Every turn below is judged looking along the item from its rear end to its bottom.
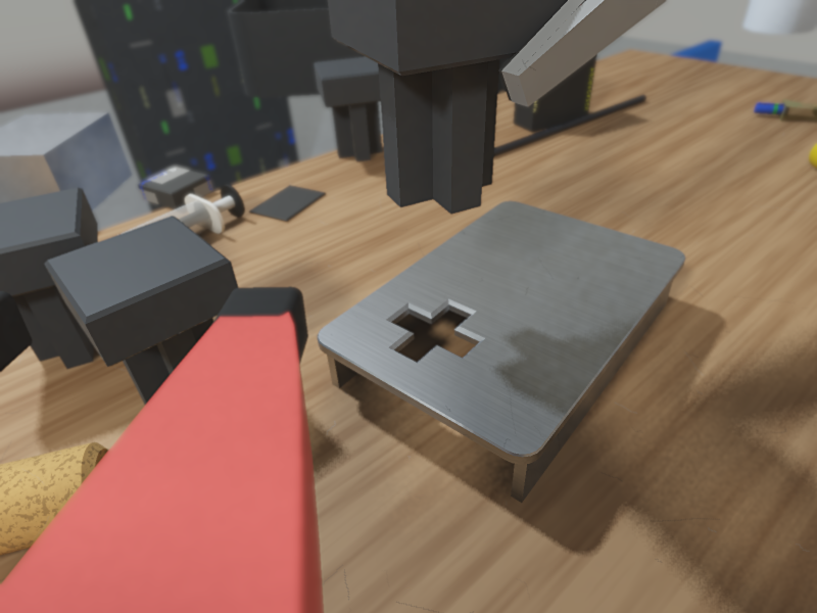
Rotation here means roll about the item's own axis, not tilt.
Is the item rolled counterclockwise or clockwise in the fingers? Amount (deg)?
11° clockwise
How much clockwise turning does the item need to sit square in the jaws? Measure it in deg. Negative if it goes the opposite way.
-11
